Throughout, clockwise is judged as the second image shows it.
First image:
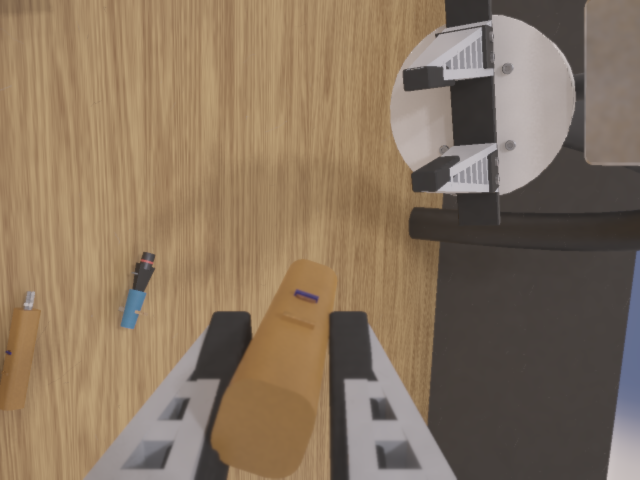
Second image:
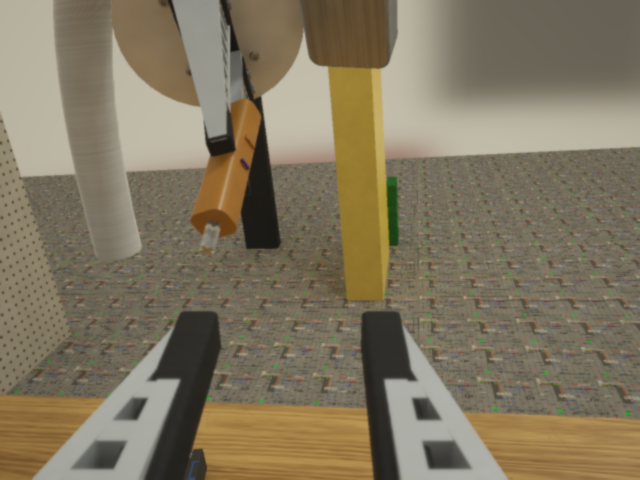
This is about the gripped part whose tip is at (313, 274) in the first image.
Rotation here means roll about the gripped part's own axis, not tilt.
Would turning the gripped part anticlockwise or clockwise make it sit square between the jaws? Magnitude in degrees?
Clockwise, 18°
